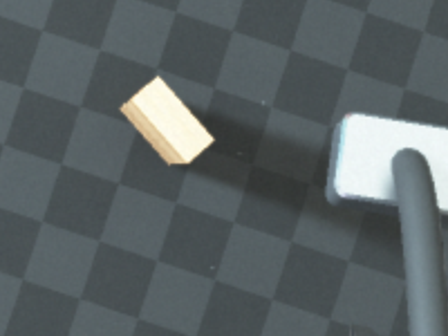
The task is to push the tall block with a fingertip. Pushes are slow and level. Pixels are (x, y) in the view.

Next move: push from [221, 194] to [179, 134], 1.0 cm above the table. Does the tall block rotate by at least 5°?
Yes.
